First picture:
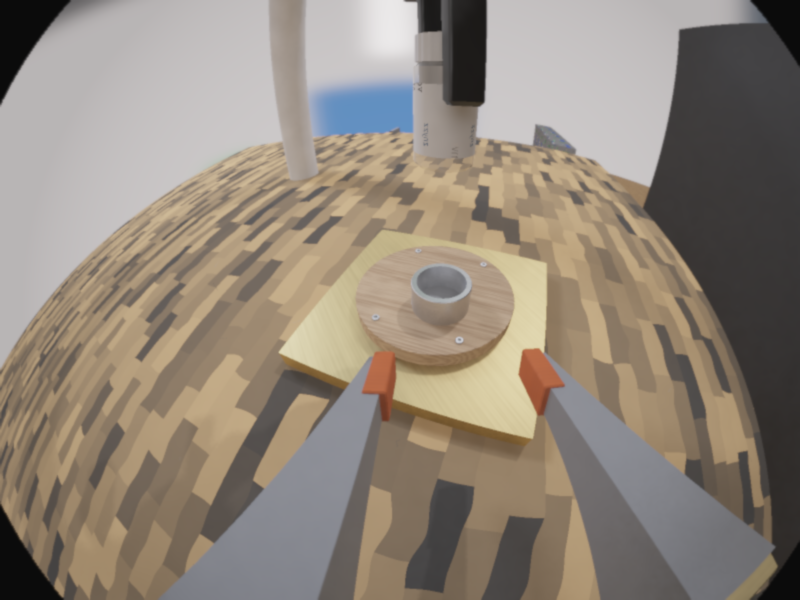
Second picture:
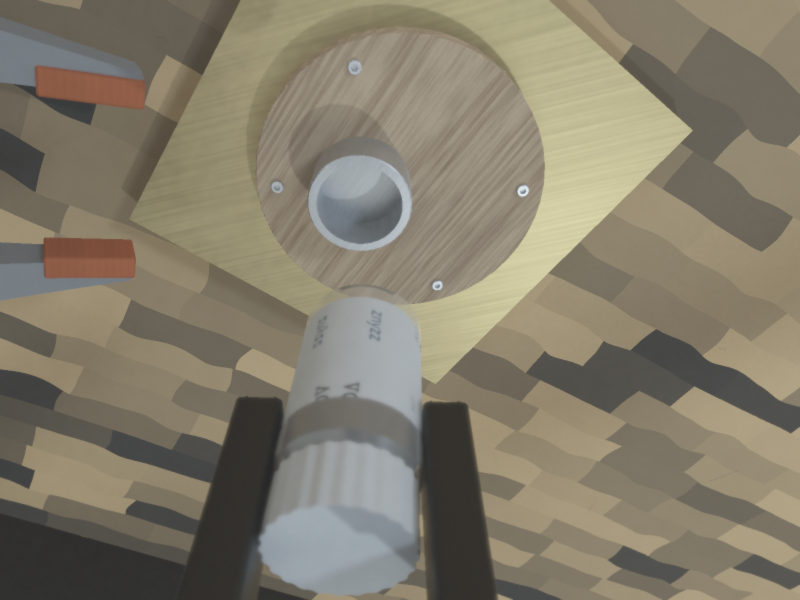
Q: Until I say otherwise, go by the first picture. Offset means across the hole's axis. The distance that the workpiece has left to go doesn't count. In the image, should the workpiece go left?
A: No
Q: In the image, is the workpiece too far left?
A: Yes
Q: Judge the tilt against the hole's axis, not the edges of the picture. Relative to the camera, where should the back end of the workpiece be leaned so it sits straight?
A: Away from the camera
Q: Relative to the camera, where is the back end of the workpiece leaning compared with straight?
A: Toward the camera
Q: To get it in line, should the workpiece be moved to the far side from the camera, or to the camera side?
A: To the camera side, 3.6 mm.
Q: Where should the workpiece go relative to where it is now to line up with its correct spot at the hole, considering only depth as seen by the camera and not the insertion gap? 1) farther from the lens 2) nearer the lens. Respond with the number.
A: 2
